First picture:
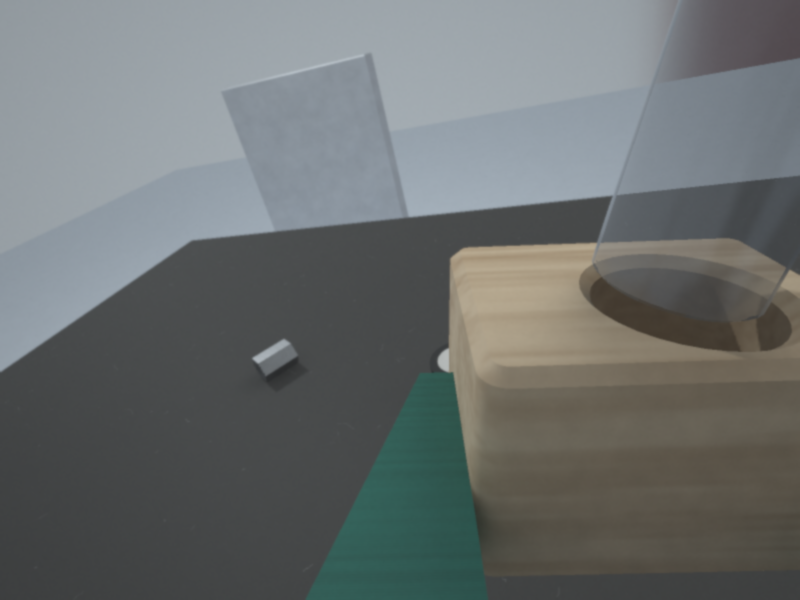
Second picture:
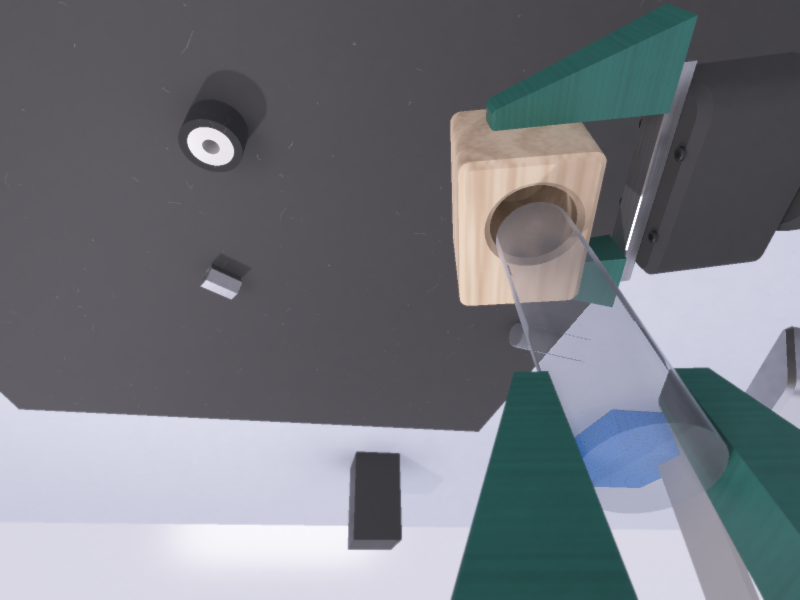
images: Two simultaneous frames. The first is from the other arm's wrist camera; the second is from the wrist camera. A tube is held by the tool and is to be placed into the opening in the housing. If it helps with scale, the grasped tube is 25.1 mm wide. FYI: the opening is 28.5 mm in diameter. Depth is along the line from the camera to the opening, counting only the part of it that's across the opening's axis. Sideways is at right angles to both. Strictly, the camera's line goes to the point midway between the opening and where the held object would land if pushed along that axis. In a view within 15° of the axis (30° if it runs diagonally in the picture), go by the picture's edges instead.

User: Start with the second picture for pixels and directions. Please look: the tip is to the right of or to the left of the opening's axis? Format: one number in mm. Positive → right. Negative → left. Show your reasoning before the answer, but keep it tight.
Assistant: Tip at (533, 236), opening at (534, 227)
Gap along the axis ≈ 1.7 mm
Pushed straight in, it lands at (532, 233)
Its miss has a component of 3.4 px left
Scale that way ≈ 3.17 px/mm
Offset = 3.4 / 3.17 = 1.1 mm
Answer: -1.1
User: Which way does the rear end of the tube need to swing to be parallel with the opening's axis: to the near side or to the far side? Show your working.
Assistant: Tip at (533, 236)
50 mm back along its center line: (579, 330)
If it were straight, that would be at (572, 351)
The difference has a component of 16.6 px to the near side
At about 2.64 px/mm, that's 16.6 / 2.64 = 6.3 mm
Its rear end leans asin(6.3 / 50) = 7° that way, so its tip points to the far side
Answer: Far side
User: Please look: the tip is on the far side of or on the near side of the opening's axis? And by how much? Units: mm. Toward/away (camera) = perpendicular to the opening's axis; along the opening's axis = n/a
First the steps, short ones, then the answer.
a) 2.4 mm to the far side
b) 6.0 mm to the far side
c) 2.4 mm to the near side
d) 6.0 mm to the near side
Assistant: The second picture: tip at (533, 236), opening at (534, 227)
The first picture: tip at (671, 284), opening at (685, 293)
Let g be the gap along the axis, d the offset away from the second picture's camera, and s the offset to the right in the second picture
s ≈ -1.1 mm
In the second picture it looks 2.9 mm out along the axis: 0.59 g + 0.81 d = 2.9
In the first picture it looks 1.0 mm out along the axis: 0.91 g - 0.34 d - 0.24 s = 1.0
Solving: g = 1.7 mm, d = 2.4 mm
Answer: a
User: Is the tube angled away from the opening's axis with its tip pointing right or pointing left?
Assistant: Left
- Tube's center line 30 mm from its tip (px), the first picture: (762, 77)
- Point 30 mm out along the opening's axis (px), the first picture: (745, 90)
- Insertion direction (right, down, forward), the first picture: [0.04, 0.88, 0.48]
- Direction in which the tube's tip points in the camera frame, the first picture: [-0.10, 0.86, 0.49]
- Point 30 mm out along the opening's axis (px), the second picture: (554, 286)
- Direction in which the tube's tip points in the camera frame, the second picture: [0.02, -0.57, 0.82]
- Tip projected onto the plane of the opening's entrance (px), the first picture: (668, 293)
